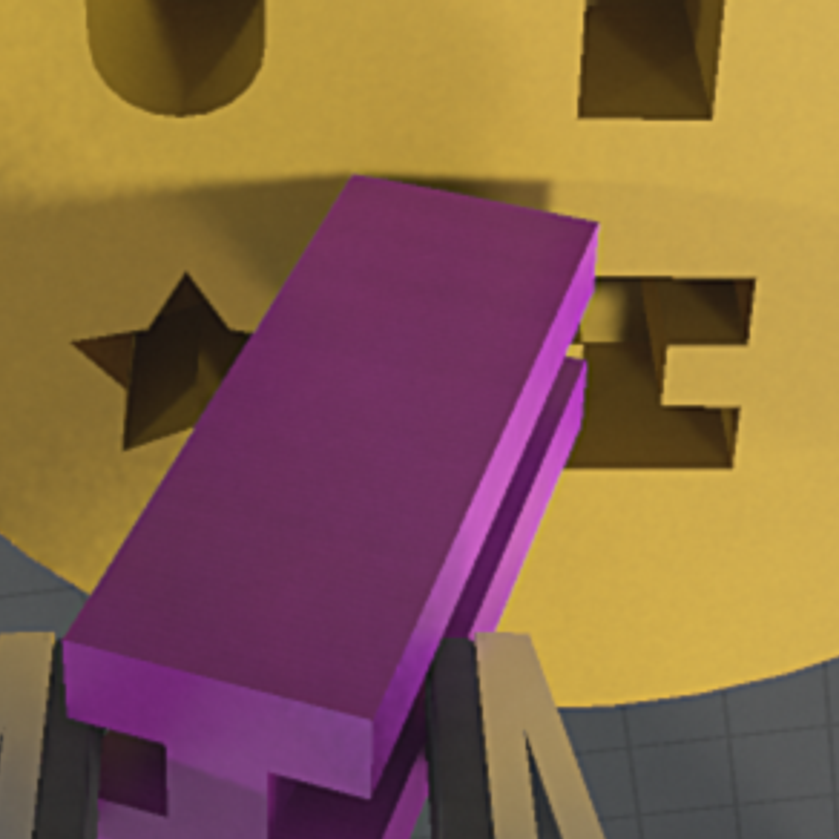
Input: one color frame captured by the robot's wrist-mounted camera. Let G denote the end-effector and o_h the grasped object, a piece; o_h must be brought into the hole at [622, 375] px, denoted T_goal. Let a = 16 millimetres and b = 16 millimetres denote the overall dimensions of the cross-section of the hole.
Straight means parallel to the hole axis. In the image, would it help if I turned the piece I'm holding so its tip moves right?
No

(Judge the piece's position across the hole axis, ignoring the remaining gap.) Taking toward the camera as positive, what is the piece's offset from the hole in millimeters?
9.3 mm

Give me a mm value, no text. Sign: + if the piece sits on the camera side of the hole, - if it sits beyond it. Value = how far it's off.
9.3

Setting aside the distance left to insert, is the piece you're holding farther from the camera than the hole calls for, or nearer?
Nearer

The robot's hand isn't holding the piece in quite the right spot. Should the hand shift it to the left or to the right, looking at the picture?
It should shift it to the right.

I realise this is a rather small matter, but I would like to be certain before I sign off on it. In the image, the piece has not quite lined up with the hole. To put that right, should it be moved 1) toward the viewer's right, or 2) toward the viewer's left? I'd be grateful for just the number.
1
